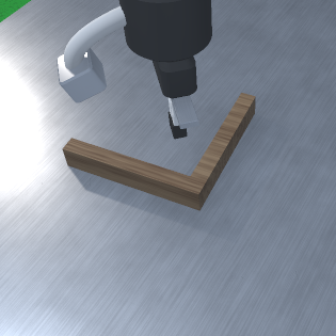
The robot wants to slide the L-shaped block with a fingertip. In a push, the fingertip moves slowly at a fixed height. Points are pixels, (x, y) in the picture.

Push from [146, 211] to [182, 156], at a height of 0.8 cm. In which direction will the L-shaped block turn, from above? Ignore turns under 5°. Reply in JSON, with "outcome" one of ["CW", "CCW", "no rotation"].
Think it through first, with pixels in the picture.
In the picture, it goes mostly up.
The center of mass is at [177, 158].
The push's line passes through the center of mass.
Pushing up, through the center of mass, slides it with almost no turn.
Answer: {"outcome": "no rotation"}
